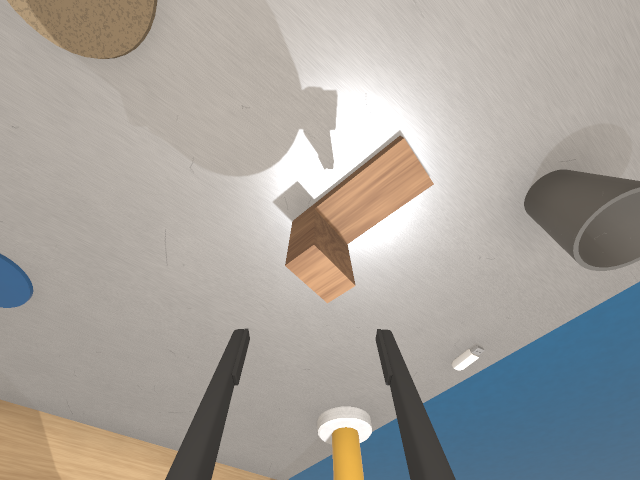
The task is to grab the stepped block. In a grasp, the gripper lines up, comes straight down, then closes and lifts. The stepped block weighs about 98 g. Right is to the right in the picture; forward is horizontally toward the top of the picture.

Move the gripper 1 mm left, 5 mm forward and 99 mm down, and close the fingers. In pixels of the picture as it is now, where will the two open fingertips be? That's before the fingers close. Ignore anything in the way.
(273, 230) and (352, 231)

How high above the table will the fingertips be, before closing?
45 mm

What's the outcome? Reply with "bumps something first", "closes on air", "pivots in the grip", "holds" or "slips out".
slips out
